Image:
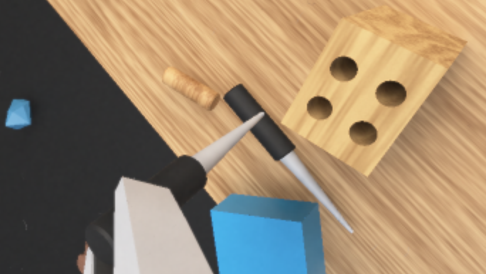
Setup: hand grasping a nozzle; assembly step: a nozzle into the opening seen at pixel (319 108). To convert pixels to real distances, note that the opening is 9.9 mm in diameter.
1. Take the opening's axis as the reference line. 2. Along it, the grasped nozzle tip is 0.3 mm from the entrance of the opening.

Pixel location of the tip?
(262, 113)

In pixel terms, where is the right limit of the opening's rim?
(332, 110)

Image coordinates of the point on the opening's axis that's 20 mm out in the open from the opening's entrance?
(302, 120)

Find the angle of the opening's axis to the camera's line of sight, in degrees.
22 deg

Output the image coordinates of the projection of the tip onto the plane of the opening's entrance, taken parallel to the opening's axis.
(262, 113)

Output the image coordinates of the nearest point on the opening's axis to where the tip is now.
(319, 108)

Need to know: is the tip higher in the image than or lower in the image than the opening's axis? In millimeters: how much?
lower, 7 mm

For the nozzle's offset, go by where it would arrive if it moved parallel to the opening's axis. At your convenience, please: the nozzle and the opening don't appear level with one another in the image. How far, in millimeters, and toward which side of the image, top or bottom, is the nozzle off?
Toward the bottom, 7 mm

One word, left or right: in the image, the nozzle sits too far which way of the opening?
left

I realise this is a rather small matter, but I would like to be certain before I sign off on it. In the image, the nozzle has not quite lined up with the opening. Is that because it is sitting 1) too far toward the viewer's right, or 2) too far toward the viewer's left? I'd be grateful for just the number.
2

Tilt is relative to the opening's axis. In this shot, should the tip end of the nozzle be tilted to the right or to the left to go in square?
It should be tilted to the left.

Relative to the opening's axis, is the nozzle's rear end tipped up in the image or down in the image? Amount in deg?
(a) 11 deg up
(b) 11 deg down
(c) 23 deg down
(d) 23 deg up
b

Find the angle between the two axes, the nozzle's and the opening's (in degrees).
12 deg
